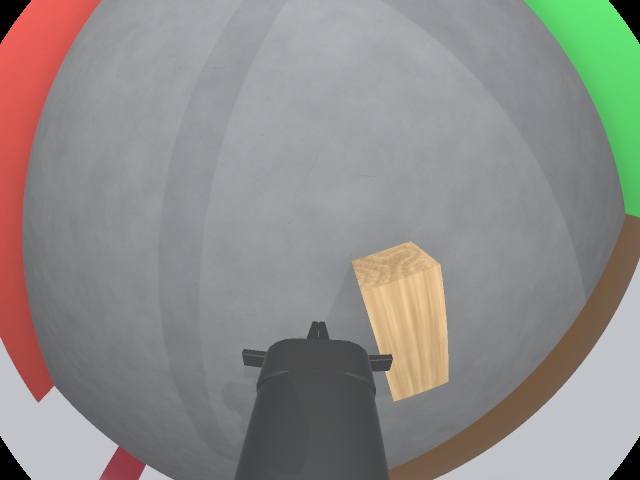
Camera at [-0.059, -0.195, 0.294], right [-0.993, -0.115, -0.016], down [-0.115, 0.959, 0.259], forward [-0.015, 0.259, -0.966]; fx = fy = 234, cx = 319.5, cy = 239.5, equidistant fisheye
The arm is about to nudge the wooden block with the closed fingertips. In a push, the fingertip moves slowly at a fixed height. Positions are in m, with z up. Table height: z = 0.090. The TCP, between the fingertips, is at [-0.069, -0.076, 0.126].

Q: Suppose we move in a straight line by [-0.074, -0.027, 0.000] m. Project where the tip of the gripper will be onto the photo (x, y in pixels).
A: [406, 304]

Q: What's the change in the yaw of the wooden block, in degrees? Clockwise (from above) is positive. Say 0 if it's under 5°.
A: 29

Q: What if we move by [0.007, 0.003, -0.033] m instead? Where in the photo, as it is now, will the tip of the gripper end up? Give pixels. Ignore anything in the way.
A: [311, 306]
